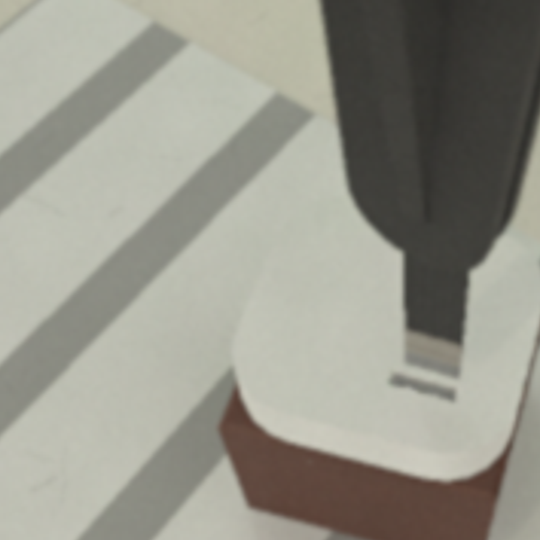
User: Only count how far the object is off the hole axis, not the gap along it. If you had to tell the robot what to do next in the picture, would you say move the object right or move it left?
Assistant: I'd say move it left.
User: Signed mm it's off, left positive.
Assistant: -1.0 mm
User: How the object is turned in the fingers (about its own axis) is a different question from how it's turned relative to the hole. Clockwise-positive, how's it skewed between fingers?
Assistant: -12.2°
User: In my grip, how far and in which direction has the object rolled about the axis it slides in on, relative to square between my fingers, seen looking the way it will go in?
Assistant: 12.2° counterclockwise
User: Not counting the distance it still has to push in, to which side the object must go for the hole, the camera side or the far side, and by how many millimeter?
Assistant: To the camera side, 1.0 mm.
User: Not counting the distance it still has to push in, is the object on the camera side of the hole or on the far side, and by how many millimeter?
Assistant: On the far side, 1.0 mm.
